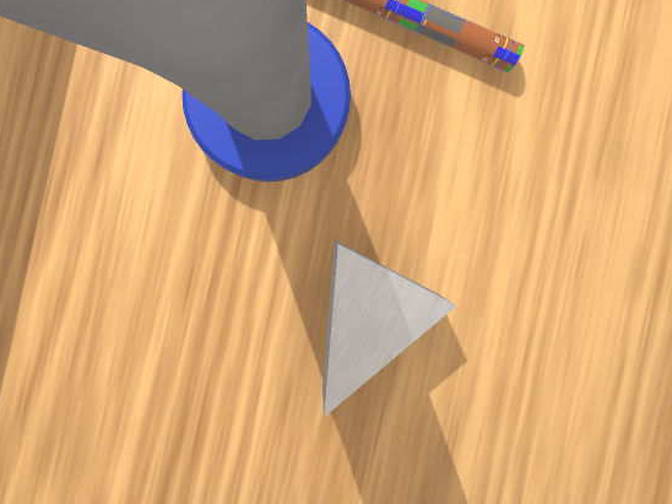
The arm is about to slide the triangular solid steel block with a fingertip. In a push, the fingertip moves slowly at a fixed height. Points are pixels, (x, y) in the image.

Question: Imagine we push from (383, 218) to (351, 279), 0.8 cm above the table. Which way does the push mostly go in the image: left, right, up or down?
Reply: down

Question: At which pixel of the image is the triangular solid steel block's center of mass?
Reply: (368, 314)

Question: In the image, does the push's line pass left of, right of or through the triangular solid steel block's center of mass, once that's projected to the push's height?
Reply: Left of it

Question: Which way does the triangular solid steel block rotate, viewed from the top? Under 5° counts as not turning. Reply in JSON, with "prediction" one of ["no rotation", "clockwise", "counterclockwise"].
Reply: {"prediction": "counterclockwise"}
